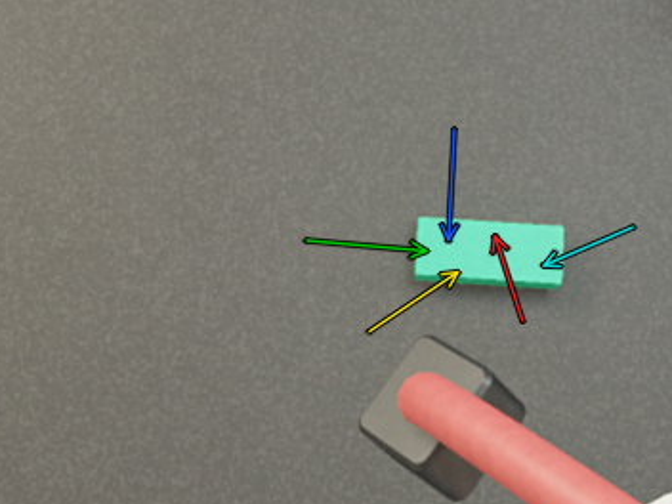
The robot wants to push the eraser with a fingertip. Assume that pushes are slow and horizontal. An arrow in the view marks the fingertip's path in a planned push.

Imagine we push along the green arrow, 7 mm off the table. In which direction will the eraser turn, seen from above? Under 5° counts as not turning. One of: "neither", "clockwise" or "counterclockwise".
neither
